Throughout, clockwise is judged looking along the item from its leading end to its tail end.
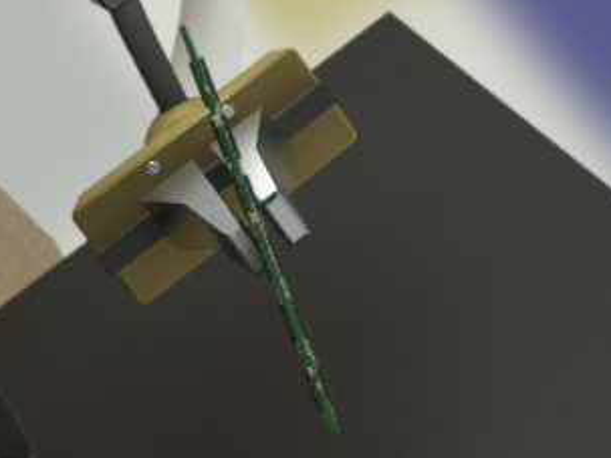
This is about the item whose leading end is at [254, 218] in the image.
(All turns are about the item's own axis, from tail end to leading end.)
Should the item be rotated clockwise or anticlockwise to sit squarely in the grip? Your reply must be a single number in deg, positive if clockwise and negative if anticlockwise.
-16.6
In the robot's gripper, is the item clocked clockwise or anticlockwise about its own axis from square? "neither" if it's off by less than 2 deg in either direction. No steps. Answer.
clockwise
